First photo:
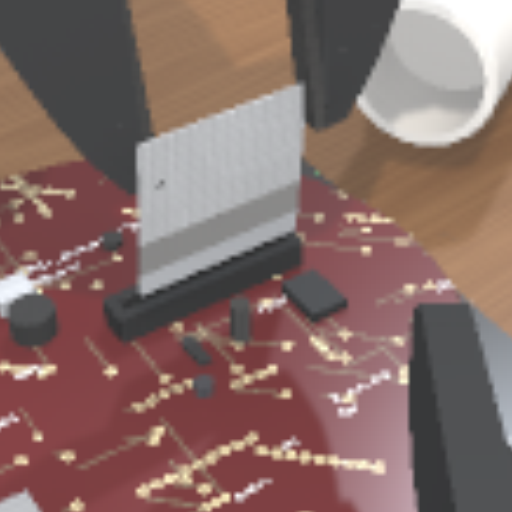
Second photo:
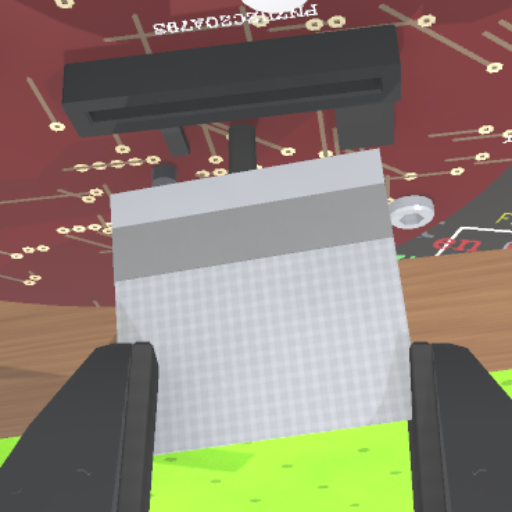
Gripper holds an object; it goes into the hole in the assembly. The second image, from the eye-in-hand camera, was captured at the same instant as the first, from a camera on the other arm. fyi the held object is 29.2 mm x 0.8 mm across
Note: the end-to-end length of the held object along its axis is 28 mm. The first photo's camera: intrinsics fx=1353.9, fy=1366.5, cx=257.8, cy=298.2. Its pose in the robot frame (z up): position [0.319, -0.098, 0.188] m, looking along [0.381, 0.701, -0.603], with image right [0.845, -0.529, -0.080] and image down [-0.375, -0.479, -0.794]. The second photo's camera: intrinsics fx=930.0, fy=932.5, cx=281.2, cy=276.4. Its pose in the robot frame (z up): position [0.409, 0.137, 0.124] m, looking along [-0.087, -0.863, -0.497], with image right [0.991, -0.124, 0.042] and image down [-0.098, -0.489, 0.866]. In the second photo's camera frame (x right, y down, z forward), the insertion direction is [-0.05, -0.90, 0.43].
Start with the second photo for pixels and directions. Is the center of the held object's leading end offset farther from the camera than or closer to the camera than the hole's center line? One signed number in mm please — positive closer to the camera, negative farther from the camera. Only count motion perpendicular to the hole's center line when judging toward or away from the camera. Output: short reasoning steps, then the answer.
The second photo: leading end at (243, 173), hole at (233, 102)
The first photo: leading end at (219, 260), hole at (205, 269)
Let g be the gap along the axis, d the offset away from the second photo's camera, and s the offset to the right in the second photo
s ≈ 0.8 mm
In the second photo it looks 7.4 mm out along the axis: 0.81 g + 0.59 d = 7.4
In the first photo it looks 1.3 mm out along the axis: 0.77 g - 0.6 d + 0.21 s = 1.3
Solving: g = 5.4 mm, d = 5.1 mm
Final answer: -5.1

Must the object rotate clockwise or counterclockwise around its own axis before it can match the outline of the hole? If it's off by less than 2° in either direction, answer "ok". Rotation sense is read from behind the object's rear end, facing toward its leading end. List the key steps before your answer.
Across its leading end, its midline runs from (115, 195) to (375, 150)
Matched to the hole, that would run from (113, 192) to (375, 153)
So it's rolled about 3° counterclockwise
Final answer: clockwise

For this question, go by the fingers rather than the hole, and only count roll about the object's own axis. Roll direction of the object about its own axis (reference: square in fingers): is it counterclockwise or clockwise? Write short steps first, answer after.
Across its leading end, its midline runs from (115, 195) to (375, 150)
Square in the fingers, that would run from (109, 186) to (374, 160)
So it's rolled about 9° counterclockwise
Final answer: counterclockwise

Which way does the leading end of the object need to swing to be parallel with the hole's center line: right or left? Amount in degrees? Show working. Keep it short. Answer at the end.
Leading end at (243, 173)
20 mm back along its center line: (261, 354)
If it were straight, that would be at (250, 349)
The difference has a component of 11.6 px right
At about 10.2 px/mm, that's 11.6 / 10.2 = 1.1 mm
Its rear end leans asin(1.1 / 20) = 3° that way, so its leading end points left
Final answer: right, 3°

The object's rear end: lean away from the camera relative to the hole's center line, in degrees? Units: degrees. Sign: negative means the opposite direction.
5

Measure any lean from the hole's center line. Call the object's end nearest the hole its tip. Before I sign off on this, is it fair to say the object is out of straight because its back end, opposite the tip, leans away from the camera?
Yes

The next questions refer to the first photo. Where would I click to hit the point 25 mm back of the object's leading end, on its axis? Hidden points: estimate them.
(224, 131)

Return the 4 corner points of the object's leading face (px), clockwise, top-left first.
(141, 291), (290, 227), (293, 230), (144, 295)

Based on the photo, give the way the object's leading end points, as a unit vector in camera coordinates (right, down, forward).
[-0.05, 0.72, 0.70]

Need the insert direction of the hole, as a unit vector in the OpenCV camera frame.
[0.04, 0.75, 0.66]

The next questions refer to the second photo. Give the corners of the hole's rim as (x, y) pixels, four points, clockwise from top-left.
(87, 113), (379, 79), (380, 91), (93, 124)

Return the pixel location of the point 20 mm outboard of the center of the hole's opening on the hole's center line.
(239, 276)

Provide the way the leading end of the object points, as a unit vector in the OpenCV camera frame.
[-0.11, -0.93, 0.35]

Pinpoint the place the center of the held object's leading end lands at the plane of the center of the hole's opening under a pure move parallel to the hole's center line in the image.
(241, 130)

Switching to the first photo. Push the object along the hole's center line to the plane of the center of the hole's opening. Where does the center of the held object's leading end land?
(221, 286)
